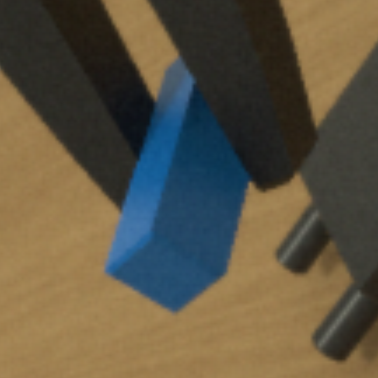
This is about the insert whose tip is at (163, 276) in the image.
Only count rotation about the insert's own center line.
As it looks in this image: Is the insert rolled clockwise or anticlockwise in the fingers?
Anticlockwise

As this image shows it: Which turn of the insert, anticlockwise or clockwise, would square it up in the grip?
Clockwise

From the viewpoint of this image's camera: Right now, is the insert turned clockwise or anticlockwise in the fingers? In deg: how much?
Anticlockwise, 20 degrees

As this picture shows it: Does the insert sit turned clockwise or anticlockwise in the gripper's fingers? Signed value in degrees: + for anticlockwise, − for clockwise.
+20
